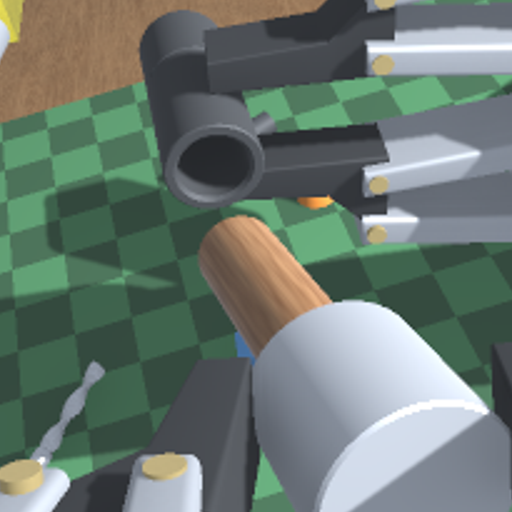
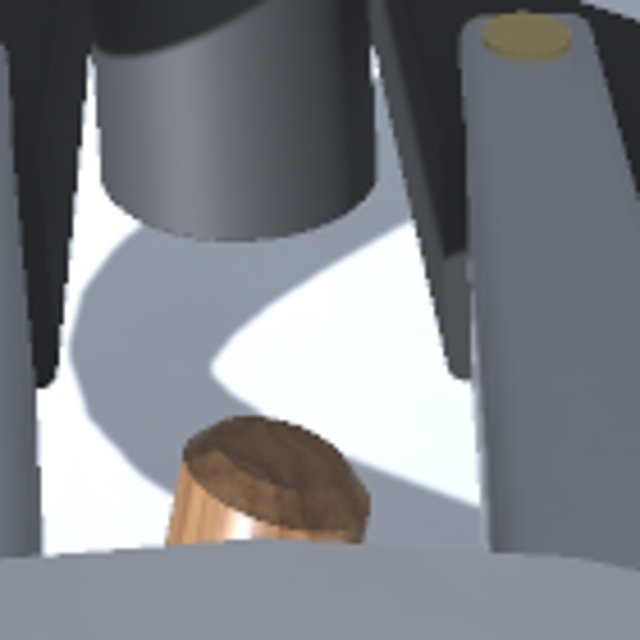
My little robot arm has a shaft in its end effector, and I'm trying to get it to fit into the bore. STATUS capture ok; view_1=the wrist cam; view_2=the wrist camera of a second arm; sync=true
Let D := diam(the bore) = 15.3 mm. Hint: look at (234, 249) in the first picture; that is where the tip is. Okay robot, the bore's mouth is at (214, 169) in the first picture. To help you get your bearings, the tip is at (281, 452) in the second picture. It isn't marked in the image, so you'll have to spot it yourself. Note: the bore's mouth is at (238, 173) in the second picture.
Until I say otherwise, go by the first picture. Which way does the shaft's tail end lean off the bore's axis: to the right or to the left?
Right
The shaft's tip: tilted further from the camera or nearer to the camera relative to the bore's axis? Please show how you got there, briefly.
Tip at (234, 249)
50 mm back along its center line: (335, 386)
If it were straight, that would be at (292, 464)
The difference has a component of 50.4 px nearer to the camera
At about 4.35 px/mm, that's 50.4 / 4.35 = 11.6 mm
Its tail end leans asin(11.6 / 50) = 13° that way, so its tip points further from the camera
Answer: Further
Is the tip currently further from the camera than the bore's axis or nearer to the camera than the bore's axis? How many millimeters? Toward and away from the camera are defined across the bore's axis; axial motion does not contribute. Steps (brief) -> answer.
The first picture: tip at (234, 249), bore at (214, 169)
The second picture: tip at (281, 452), bore at (238, 173)
Let g be the gap along the axis, d the offset away from the first picture's camera, and s the offset to the right in the first picture
s ≈ -0.5 mm
In the first picture it looks 15.6 mm out along the axis: 0.59 g + 0.81 d = 15.6
In the second picture it looks 21.1 mm out along the axis: 0.89 g + 0.06 d + 0.45 s = 21.1
Solving: g = 23.8 mm, d = 1.9 mm
Answer: Further, 1.9 mm
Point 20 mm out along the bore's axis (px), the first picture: (230, 228)
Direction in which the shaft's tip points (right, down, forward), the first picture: [-0.29, -0.35, 0.89]
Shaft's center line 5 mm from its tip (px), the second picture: (268, 513)
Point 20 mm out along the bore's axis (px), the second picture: (252, 410)
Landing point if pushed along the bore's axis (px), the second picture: (264, 171)
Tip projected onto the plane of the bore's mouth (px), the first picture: (214, 177)
